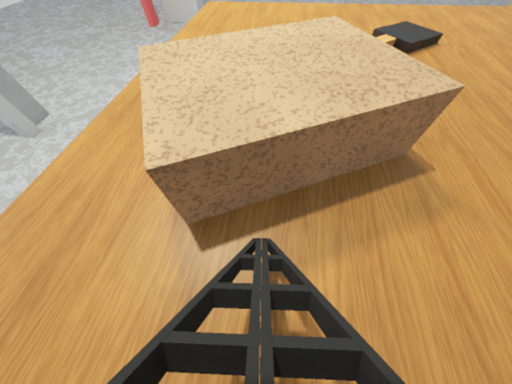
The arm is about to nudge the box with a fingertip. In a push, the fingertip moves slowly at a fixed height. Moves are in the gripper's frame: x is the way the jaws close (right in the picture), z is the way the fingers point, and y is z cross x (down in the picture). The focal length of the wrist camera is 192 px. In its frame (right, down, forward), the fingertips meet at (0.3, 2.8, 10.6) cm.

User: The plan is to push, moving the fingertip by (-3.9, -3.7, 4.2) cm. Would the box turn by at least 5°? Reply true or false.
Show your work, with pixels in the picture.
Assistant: The push goes from (261, 242) to (208, 164).
In the picture, it goes mostly up.
The center of mass is at (274, 101). Projected to the push's height, it's at (273, 112).
The push's line passes left of the center of mass.
Pushing up, left of the center of mass, turns it clockwise.
Answer: true

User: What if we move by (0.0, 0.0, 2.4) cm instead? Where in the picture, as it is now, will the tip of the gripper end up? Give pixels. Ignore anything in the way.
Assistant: (261, 223)

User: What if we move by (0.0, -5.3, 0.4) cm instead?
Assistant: (263, 143)
